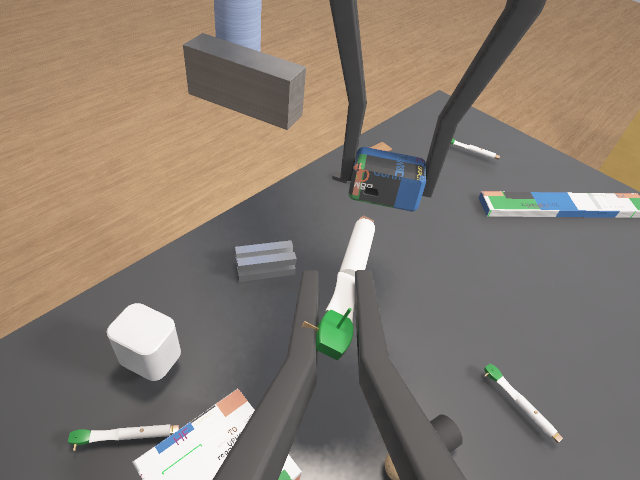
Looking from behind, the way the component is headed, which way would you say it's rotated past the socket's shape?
Clockwise.

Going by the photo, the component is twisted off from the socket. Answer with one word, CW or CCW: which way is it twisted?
CW

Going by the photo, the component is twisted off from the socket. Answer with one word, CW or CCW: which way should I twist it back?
CCW

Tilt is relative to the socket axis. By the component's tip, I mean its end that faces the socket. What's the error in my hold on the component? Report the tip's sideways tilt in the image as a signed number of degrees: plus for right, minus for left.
3°

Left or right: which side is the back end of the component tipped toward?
Left

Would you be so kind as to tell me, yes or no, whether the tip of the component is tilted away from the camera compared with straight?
Yes

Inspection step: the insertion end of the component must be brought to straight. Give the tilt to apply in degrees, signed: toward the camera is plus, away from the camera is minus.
4°

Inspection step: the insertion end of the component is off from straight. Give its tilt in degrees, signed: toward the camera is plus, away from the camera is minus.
-4°

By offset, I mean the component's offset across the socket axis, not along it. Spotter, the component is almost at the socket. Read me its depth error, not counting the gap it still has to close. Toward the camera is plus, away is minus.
+1.6 mm
